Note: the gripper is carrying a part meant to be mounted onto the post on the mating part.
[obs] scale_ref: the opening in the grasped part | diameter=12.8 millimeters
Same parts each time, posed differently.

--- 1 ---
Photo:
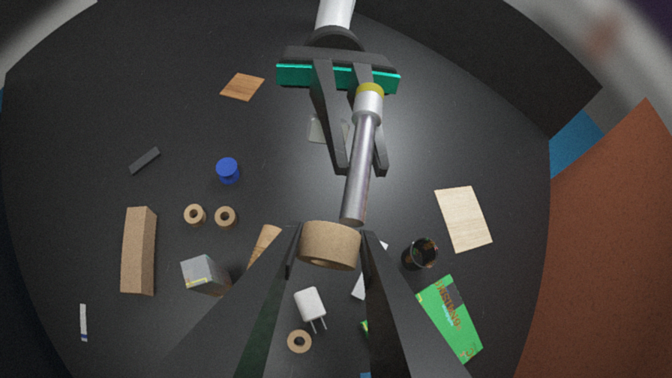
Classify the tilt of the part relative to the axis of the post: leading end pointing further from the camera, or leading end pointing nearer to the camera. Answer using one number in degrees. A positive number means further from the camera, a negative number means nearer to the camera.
-1.9
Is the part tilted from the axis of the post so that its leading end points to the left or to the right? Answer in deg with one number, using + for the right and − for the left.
1.7
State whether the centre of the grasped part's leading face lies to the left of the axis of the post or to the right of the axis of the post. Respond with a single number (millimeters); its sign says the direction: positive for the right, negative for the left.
-7.8
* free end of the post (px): [351, 222]
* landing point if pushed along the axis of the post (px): [334, 221]

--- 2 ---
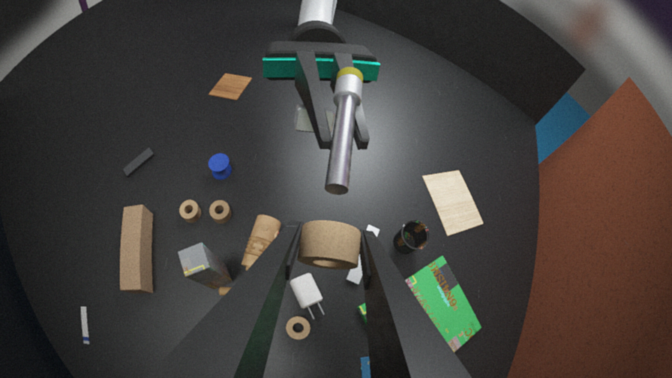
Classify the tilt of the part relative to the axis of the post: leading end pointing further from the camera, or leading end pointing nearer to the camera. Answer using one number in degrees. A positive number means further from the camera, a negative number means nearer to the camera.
0.0
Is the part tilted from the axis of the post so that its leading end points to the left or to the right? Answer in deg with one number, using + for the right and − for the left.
0.0
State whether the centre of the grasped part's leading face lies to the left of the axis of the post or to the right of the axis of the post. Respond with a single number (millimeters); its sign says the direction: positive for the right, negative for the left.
0.0
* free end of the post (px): [336, 189]
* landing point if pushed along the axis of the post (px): [336, 189]
